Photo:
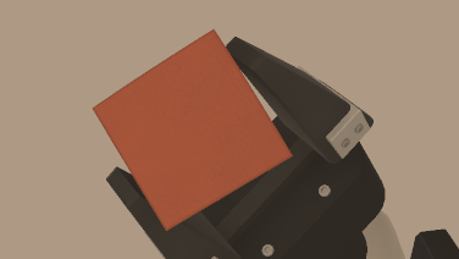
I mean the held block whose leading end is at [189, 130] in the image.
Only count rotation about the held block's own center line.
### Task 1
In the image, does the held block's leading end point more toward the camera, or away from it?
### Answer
Toward
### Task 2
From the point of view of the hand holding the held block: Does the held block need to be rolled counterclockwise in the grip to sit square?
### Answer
No
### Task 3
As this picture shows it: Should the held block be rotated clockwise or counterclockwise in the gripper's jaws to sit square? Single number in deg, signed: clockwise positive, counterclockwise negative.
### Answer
-16
